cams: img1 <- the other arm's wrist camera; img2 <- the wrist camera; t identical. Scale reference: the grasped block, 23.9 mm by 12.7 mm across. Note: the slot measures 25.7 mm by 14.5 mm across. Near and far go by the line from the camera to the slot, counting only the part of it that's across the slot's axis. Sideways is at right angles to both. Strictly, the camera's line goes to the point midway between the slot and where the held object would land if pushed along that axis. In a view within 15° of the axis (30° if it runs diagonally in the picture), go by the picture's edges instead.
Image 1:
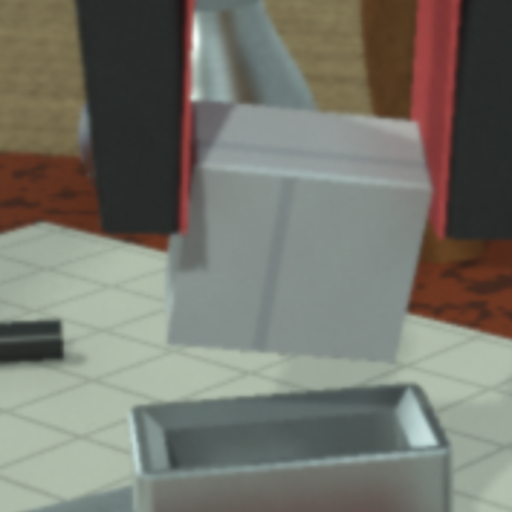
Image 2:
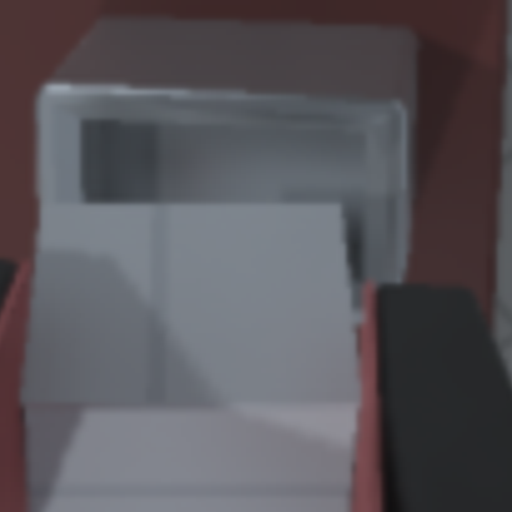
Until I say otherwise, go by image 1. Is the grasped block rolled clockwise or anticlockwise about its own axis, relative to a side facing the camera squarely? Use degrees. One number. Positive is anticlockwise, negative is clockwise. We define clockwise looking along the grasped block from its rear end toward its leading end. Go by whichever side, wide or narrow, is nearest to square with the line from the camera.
+9
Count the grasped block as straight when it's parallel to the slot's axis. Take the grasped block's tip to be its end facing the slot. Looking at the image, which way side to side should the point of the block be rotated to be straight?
Right
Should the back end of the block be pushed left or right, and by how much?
Left, 10°
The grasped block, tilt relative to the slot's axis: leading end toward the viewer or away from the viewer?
away
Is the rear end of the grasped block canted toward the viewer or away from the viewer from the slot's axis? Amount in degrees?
toward, 18 degrees
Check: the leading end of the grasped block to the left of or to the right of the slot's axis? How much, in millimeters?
left, 0.5 mm
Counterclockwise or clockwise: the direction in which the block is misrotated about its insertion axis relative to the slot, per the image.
clockwise
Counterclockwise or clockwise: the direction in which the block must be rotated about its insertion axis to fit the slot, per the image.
counterclockwise
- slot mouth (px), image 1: x=286, y=426
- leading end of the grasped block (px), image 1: x=278, y=320
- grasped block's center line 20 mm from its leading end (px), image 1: x=307, y=162
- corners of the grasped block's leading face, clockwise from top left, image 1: x=164, y=275, x=383, y=294, x=394, y=365, x=165, y=347
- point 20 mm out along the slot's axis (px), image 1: x=279, y=247
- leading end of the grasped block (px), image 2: x=191, y=260
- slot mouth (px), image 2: x=218, y=208
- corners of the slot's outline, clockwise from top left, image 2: x=74, y=125, x=365, y=138, x=361, y=291, x=78, y=275
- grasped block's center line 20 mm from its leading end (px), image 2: x=191, y=441
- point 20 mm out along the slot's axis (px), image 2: x=180, y=299
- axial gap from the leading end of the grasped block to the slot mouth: 12.1 mm
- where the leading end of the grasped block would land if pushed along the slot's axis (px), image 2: x=213, y=208
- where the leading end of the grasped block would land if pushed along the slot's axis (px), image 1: x=282, y=426
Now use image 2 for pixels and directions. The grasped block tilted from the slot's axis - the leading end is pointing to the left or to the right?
left
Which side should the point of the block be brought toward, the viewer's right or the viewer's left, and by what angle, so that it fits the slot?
The viewer's right, 15°
